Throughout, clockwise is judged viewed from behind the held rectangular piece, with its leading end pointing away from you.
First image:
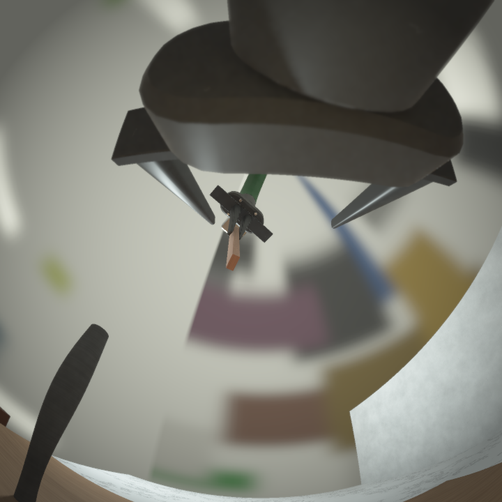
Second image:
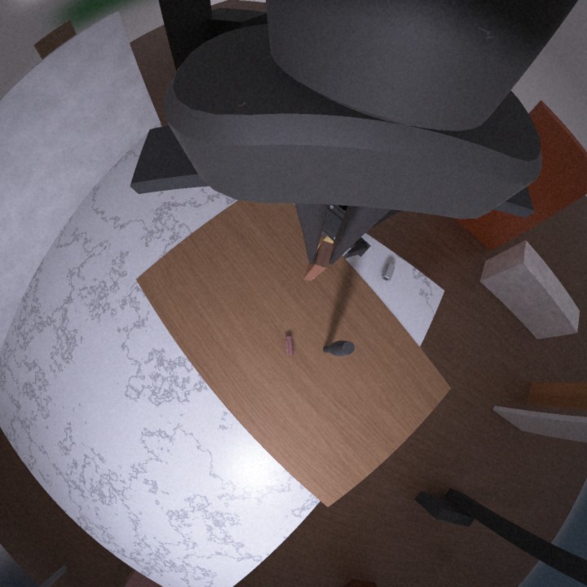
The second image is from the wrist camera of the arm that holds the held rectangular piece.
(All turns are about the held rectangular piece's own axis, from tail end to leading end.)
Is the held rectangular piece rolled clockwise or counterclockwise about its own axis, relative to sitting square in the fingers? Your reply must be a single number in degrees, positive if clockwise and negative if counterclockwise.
16

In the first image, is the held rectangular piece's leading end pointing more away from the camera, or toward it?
Toward
